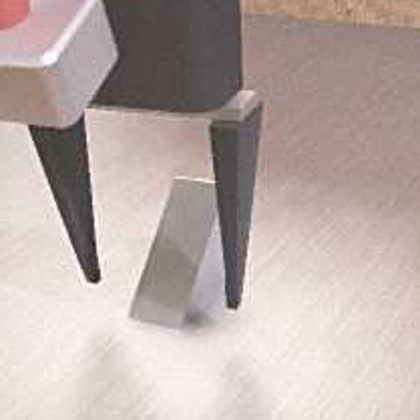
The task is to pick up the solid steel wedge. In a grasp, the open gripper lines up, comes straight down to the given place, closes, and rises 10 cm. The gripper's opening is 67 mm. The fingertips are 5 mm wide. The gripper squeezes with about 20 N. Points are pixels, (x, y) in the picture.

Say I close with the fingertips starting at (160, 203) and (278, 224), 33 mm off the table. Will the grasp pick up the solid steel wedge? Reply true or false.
true
